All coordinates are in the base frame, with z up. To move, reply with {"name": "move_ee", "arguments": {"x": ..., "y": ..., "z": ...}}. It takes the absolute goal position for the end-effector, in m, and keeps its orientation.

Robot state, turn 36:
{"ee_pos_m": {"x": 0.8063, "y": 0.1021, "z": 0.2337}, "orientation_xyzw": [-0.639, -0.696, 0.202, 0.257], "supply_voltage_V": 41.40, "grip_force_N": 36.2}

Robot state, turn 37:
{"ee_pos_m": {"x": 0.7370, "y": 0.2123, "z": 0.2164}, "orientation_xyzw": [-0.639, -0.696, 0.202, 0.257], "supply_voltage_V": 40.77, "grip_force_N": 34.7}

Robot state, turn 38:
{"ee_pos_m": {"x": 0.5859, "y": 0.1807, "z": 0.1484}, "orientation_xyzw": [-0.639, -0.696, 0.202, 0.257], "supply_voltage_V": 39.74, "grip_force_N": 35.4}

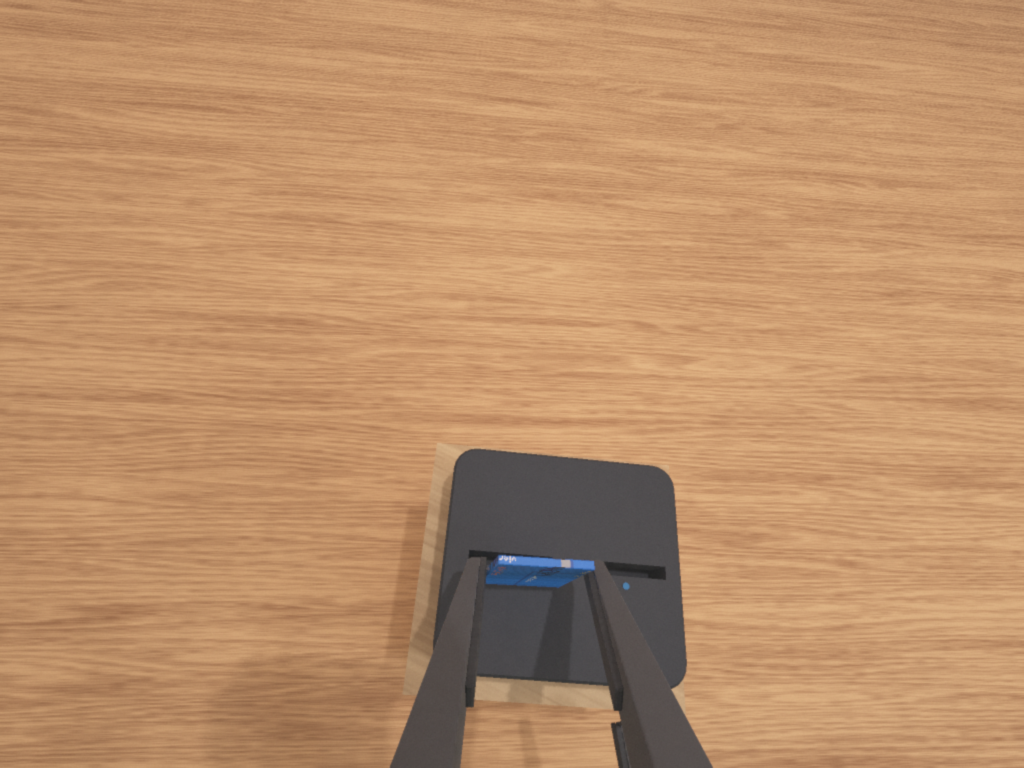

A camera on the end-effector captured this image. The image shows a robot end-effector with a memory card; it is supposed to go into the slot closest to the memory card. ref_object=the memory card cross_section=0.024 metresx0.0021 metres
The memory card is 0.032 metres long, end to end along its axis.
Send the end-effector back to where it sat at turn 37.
{"name": "move_ee", "arguments": {"x": 0.7370, "y": 0.2123, "z": 0.2164}}
